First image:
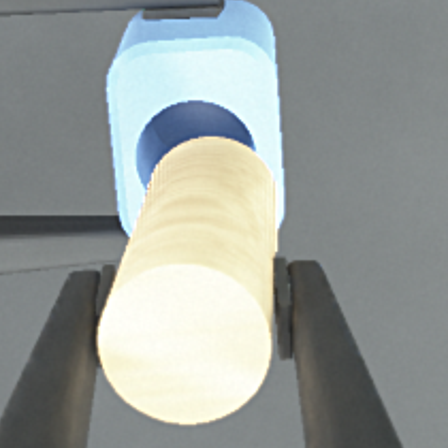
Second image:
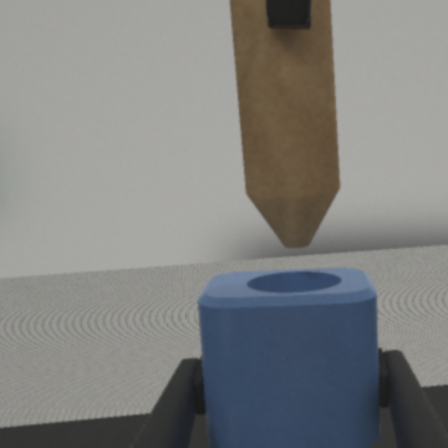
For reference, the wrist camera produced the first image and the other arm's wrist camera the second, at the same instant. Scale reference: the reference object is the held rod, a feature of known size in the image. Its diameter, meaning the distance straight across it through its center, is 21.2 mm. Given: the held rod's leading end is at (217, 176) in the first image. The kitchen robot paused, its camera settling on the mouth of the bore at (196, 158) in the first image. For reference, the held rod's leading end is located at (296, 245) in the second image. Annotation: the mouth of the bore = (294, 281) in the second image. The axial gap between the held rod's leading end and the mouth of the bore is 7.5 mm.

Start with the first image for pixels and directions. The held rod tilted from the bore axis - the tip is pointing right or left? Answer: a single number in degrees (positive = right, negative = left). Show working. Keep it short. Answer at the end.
Tip at (217, 176)
50 mm back along its center line: (195, 285)
If it were straight, that would be at (208, 292)
The difference has a component of 13.6 px left
At about 7.34 px/mm, that's 13.6 / 7.34 = 1.9 mm
Its back end leans asin(1.9 / 50) = 2° that way, so its tip points right
=> 2
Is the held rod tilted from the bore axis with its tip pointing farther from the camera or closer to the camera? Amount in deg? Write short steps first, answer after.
Tip at (217, 176)
50 mm back along its center line: (195, 285)
If it were straight, that would be at (208, 292)
The difference has a component of 5.6 px closer to the camera
At about 6.78 px/mm, that's 5.6 / 6.78 = 0.8 mm
Its back end leans asin(0.8 / 50) = 1° that way, so its tip points farther from the camera
=> Farther, 1°
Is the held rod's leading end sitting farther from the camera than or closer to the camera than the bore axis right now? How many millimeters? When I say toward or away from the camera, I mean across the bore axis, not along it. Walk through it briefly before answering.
The first image: tip at (217, 176), bore at (196, 158)
The second image: tip at (296, 245), bore at (294, 281)
Let g be the gap along the axis, d the offset away from the first image's camera, and s the offset to the right in the first image
s ≈ 4.0 mm
In the first image it looks 2.5 mm out along the axis: 0.31 g + 0.95 d - 0.03 s = 2.5
In the second image it looks 8.2 mm out along the axis: 0.98 g - 0.04 d + 0.22 s = 8.2
Solving: g = 7.5 mm, d = 0.3 mm
=> Farther, 0.3 mm
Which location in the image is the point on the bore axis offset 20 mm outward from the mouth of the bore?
(191, 196)
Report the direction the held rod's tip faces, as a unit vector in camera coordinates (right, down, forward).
[0.06, -0.28, 0.96]
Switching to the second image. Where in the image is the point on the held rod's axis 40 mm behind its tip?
(284, 63)
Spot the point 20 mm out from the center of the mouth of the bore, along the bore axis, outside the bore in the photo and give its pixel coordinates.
(290, 192)
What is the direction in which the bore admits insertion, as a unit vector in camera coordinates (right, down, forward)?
[0.04, 0.97, 0.24]
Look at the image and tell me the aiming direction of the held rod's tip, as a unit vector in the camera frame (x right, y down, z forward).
[0.06, 0.96, 0.27]
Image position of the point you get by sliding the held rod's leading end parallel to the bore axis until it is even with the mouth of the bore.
(298, 277)
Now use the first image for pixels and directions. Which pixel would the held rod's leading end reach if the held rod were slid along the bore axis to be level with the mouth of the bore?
(218, 162)
